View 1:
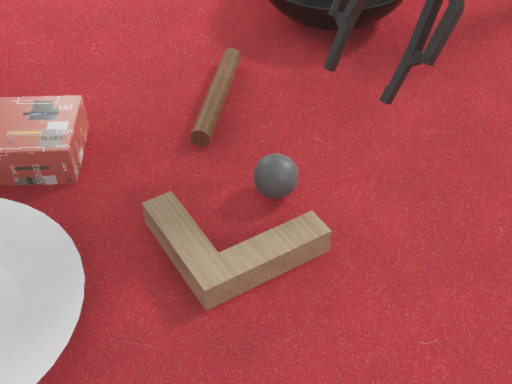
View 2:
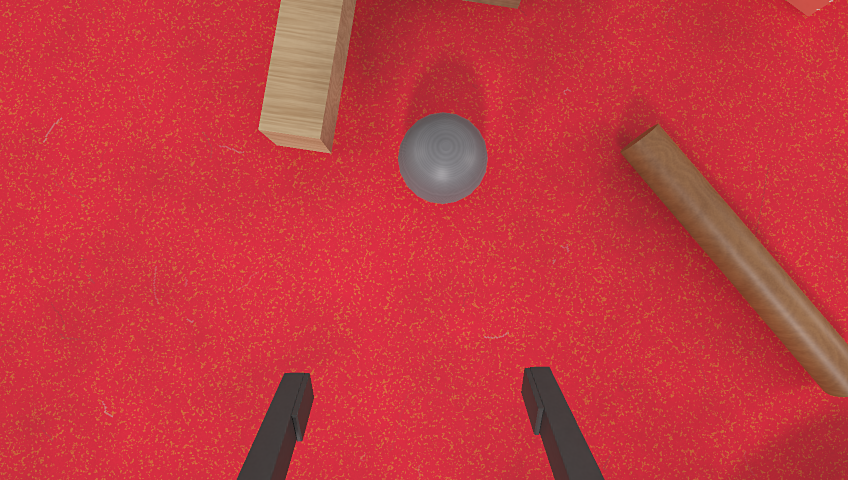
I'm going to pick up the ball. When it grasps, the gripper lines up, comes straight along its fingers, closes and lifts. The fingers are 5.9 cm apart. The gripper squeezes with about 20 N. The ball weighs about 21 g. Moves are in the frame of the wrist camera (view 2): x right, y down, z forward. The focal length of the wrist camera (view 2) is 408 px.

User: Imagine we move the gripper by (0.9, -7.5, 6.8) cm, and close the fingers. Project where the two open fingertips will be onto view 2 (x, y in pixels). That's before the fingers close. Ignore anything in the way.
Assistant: (374, 161) and (505, 160)

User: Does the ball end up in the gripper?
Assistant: Yes.
